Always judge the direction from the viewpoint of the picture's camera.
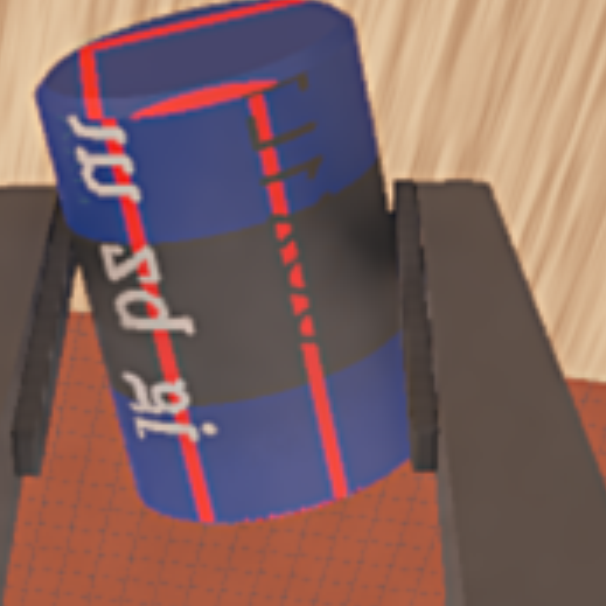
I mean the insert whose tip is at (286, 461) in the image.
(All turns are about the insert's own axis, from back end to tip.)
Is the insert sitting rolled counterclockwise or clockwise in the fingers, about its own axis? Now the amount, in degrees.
9 deg counterclockwise

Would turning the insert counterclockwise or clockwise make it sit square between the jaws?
clockwise
